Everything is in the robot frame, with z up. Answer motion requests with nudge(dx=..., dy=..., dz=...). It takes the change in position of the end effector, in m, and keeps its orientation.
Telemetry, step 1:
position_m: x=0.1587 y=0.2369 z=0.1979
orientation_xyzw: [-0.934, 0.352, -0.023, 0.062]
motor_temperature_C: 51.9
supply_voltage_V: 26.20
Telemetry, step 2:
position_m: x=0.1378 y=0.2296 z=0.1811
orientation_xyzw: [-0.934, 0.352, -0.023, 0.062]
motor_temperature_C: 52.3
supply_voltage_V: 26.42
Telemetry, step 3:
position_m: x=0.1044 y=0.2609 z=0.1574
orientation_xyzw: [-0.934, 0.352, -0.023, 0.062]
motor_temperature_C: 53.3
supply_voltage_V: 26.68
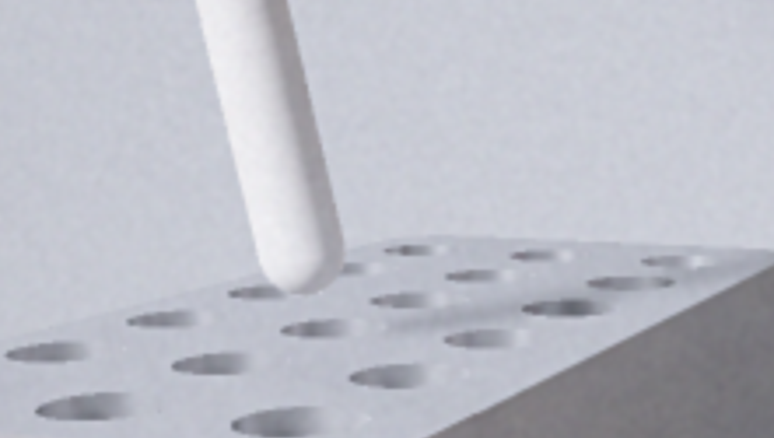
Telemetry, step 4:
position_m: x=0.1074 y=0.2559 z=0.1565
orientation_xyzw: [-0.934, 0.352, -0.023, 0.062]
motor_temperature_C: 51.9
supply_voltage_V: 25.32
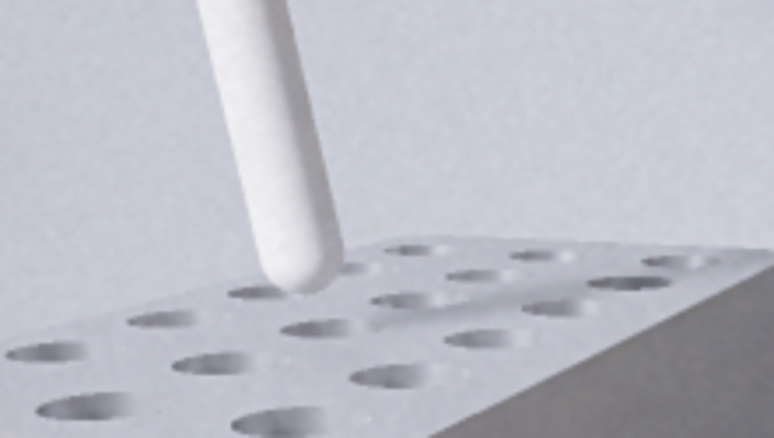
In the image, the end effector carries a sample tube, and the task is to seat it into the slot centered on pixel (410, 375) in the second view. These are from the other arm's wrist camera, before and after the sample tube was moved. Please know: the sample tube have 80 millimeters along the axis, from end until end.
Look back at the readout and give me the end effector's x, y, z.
x=0.1074 y=0.2559 z=0.1565
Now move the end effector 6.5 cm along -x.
nudge(dx=-0.0650, dy=0.0000, dz=0.0000)
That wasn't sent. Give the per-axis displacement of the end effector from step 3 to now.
x=0.0030 y=-0.0050 z=-0.0009
